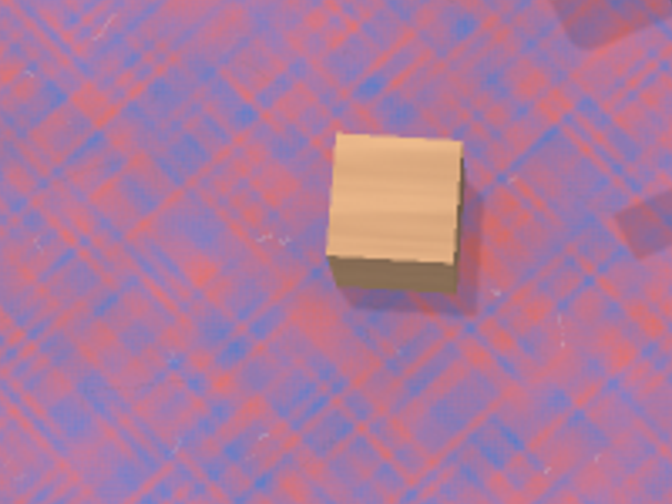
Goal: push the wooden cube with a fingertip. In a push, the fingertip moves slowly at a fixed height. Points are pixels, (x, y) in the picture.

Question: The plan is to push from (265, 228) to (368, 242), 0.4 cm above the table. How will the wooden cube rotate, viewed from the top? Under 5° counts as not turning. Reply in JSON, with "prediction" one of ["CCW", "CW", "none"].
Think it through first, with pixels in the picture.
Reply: In the picture, it goes mostly right.
The center of mass is at (398, 215). Projected to the push's height, it's at (400, 227).
The push's line passes below the center of mass.
Pushing right, below the center of mass, turns it counterclockwise.
Answer: {"prediction": "CCW"}
